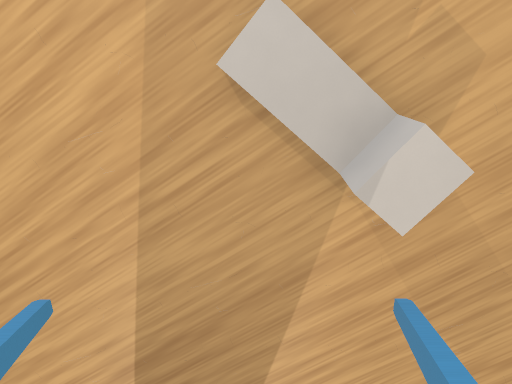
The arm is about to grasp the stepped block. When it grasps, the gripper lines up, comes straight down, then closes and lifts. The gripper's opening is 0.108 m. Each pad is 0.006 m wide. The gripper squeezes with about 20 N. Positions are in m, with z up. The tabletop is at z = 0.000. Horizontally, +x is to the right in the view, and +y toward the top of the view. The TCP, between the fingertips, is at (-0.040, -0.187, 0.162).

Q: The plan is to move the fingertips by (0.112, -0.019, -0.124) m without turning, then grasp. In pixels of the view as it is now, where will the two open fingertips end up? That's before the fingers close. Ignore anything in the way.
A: (330, 212) and (496, 210)

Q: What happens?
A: It slips out as the fingers close.
